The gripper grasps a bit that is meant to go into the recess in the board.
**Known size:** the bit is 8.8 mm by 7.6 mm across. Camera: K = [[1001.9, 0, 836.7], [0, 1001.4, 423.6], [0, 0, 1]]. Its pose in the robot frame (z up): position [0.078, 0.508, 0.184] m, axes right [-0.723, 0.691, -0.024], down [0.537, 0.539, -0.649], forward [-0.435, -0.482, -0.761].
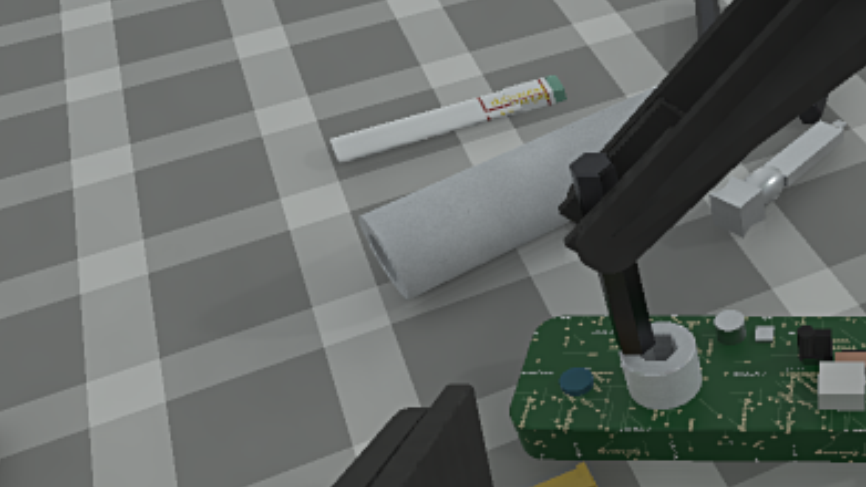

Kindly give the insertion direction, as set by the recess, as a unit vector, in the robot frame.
[0.00, 0.00, -1.00]
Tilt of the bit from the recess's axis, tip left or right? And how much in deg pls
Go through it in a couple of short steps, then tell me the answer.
Tip at (636, 344)
30 mm back along its center line: (610, 239)
If it were straight, that would be at (610, 239)
The difference has a component of 0.0 px right
At about 5.03 px/mm, that's 0.0 / 5.03 = 0.0 mm
Its tail end leans asin(0.0 / 30) = 0° that way
=> 0°
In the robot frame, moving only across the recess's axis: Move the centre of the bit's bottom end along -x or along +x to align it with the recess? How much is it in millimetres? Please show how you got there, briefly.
Move right ≈ 4.4 mm, along [-0.89, 0.46, 0.00]
Move farther from the camera ≈ -0.7 mm, along [-0.46, -0.89, 0.00]
x: 4.4 × -0.89 + -0.7 × -0.46 = -3.6 mm
=> -x, 3.6 mm
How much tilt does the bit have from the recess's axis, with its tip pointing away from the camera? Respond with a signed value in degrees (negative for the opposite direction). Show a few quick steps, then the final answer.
Tip at (636, 344)
30 mm back along its center line: (610, 239)
If it were straight, that would be at (610, 239)
The difference has a component of 0.0 px farther from the camera
At about 3.1 px/mm, that's 0.0 / 3.1 = 0.0 mm
Its tail end leans asin(0.0 / 30) = 0° that way
=> 0
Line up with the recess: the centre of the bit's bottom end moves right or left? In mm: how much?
right, 4.4 mm
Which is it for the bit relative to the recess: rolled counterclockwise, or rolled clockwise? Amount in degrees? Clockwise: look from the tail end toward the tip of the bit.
0°
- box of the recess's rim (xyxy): [637, 334, 677, 360]
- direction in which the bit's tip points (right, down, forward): [0.02, 0.65, 0.76]
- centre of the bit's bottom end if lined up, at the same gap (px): (656, 342)
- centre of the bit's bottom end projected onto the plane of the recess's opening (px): (637, 349)
